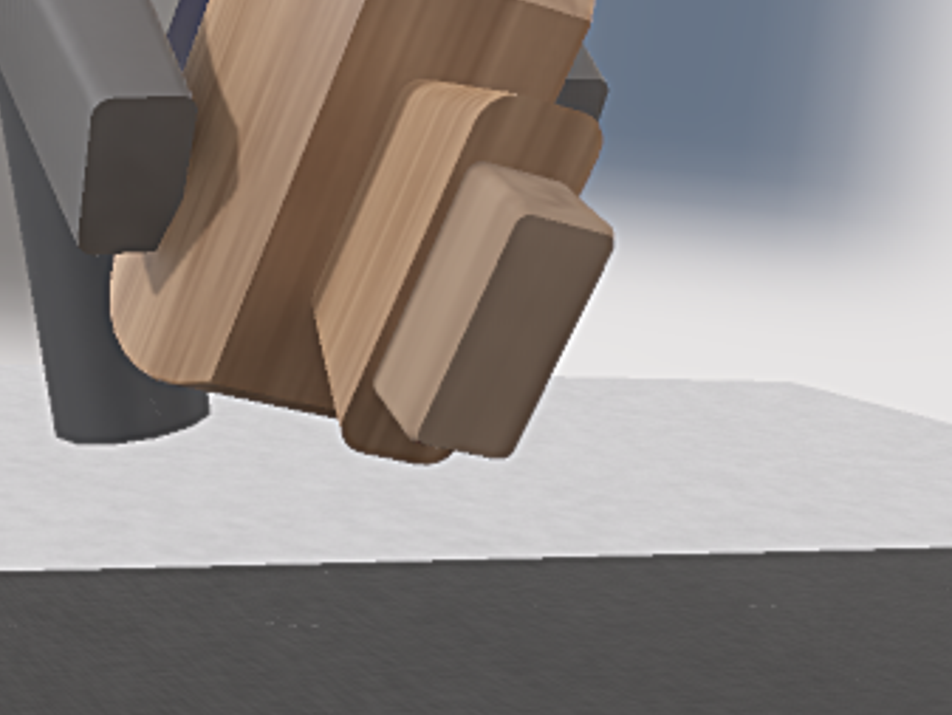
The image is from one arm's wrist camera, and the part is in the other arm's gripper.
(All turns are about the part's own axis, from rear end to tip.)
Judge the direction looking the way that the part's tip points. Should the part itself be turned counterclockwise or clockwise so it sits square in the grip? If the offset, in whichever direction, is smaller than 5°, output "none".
clockwise

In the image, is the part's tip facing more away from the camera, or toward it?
toward

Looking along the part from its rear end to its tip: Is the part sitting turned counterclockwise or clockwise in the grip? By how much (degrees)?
17° counterclockwise

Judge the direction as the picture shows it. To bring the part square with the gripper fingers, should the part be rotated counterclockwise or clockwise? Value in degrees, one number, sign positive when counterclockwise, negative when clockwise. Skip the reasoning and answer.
+17

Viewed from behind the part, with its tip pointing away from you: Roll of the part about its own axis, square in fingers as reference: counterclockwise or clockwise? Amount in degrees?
17° counterclockwise
